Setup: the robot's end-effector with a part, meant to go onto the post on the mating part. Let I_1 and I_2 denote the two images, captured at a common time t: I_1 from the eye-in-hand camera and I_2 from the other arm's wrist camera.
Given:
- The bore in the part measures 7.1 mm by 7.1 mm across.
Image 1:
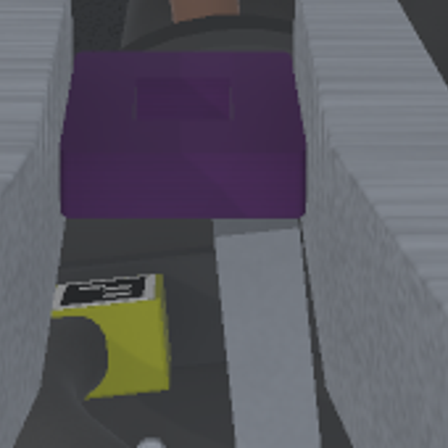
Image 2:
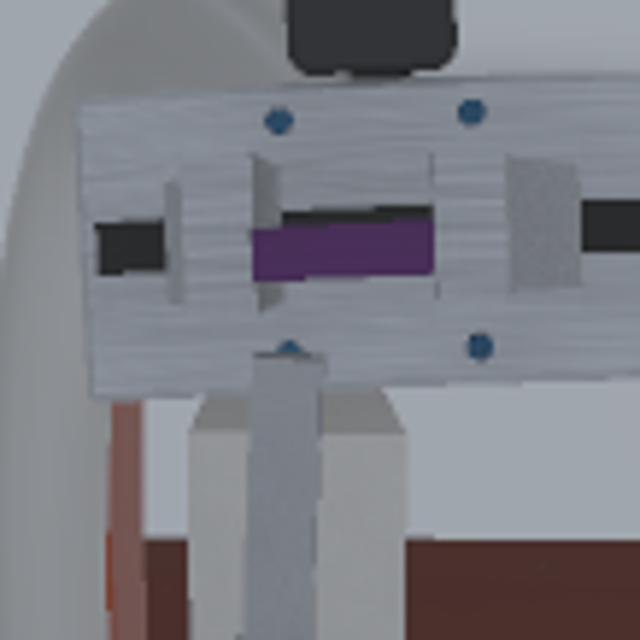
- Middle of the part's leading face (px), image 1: (183, 162)
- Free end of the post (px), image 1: (253, 211)
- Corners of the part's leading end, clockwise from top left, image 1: (76, 111), (289, 111), (307, 221), (59, 221)
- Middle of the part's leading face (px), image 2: (348, 276)
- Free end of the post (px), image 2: (289, 355)
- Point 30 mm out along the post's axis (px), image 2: (309, 35)
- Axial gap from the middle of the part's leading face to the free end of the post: 7.5 mm
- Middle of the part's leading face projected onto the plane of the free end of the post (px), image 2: (343, 352)
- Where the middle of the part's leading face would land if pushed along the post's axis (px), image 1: (193, 257)

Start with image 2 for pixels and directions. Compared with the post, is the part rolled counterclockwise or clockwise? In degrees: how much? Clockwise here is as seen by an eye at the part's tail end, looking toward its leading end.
Clockwise, 2°

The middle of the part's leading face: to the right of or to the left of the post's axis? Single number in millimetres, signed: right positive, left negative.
5.1

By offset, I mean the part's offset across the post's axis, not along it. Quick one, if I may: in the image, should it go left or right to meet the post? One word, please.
left

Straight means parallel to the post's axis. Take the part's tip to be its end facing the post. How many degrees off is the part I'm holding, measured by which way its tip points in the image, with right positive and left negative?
6°

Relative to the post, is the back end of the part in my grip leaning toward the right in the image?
No

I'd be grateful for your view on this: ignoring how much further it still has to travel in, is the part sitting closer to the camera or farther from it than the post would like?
farther

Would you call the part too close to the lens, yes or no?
No

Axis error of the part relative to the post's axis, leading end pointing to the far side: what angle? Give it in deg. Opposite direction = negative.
-1
